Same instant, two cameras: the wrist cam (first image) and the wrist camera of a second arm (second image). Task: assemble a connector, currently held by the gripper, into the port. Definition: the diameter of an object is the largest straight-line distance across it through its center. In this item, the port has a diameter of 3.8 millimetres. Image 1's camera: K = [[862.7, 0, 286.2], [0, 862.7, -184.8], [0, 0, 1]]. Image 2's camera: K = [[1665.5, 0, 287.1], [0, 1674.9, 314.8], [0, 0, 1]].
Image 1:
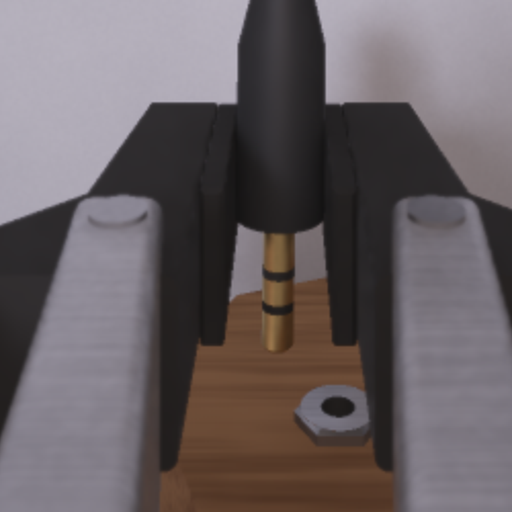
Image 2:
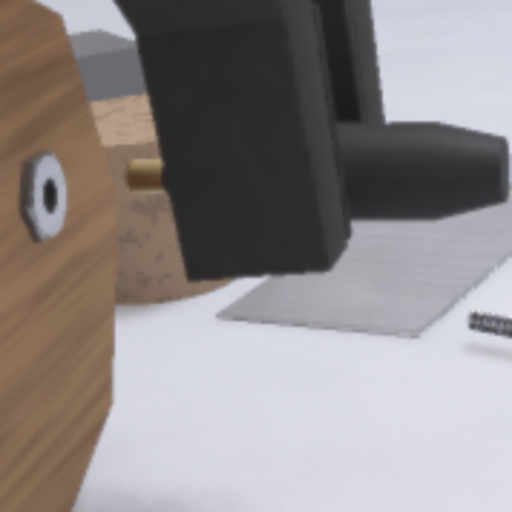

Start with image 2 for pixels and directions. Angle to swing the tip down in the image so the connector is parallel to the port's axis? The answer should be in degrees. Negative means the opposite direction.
0
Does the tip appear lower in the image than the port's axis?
no
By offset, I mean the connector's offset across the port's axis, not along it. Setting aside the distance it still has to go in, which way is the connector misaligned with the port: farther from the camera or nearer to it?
Farther
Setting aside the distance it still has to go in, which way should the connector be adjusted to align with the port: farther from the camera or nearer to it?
Nearer
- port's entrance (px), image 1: (338, 407)
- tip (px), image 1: (277, 347)
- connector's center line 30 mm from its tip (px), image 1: (281, 67)
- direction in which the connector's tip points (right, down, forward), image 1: [-0.01, 1.00, -0.06]
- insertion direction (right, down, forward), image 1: [0.00, 1.00, -0.07]
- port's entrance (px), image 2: (49, 196)
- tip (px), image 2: (129, 176)
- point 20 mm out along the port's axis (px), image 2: (237, 193)
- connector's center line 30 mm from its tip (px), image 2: (410, 171)
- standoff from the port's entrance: 6.3 mm
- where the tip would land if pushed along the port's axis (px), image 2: (73, 177)
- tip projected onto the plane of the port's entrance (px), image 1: (277, 407)
